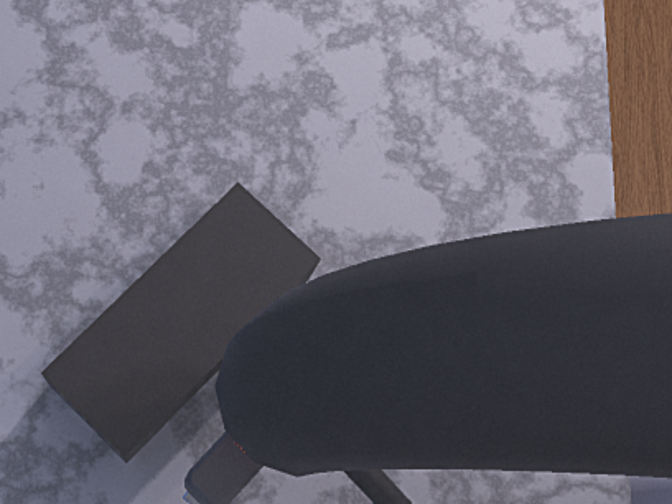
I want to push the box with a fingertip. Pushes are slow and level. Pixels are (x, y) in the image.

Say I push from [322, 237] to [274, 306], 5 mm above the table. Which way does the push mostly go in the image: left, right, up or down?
down

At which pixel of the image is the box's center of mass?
[181, 323]

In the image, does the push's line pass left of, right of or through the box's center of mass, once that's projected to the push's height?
Right of it

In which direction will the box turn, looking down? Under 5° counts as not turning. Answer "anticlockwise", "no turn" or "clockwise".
clockwise
